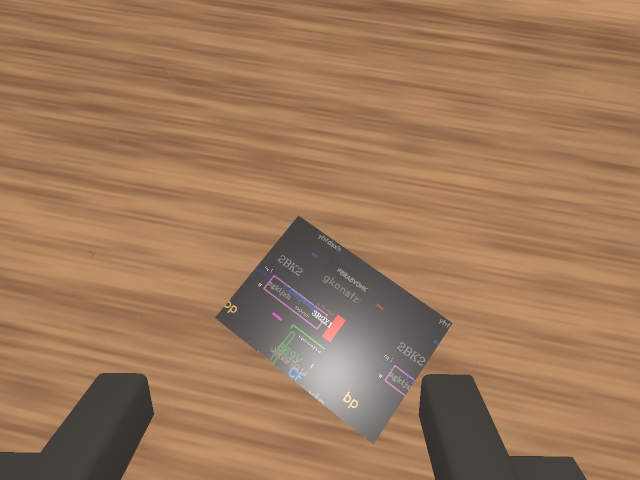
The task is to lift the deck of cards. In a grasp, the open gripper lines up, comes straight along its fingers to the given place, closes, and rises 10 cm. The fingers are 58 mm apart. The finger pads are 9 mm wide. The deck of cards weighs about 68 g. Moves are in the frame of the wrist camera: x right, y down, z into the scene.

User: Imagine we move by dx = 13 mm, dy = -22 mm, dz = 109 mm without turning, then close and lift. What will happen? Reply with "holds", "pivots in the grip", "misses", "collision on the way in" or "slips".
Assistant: collision on the way in
